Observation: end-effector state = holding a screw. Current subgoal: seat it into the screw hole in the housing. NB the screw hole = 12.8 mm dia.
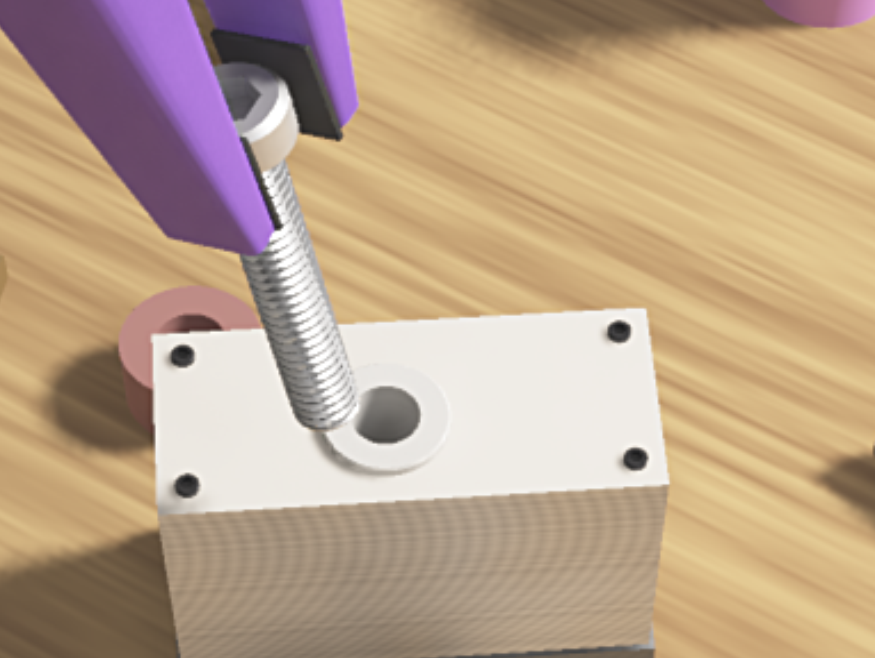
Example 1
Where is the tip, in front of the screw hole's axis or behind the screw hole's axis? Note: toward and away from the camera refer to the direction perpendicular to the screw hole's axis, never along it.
in front

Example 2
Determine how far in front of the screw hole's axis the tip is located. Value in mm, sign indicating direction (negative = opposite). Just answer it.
13.8

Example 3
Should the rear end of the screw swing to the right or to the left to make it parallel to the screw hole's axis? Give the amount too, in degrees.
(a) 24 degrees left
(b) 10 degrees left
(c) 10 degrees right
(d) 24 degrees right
c

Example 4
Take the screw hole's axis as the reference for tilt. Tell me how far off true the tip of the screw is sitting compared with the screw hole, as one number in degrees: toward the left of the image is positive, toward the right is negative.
-10°

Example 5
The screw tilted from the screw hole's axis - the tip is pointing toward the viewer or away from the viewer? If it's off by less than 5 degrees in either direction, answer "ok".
toward

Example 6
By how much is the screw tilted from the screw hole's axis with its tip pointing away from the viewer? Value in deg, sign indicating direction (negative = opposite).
-7
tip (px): x=327, y=407
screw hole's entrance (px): x=385, y=415
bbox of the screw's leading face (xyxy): [294, 381, 360, 433]
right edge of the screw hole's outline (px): x=420, y=413
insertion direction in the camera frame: [-0.04, 0.50, 0.87]
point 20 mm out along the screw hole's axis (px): x=383, y=350
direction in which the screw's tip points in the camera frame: [0.14, 0.58, 0.80]
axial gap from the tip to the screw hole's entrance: 23.5 mm
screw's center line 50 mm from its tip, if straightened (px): x=315, y=226
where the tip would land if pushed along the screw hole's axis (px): x=331, y=481
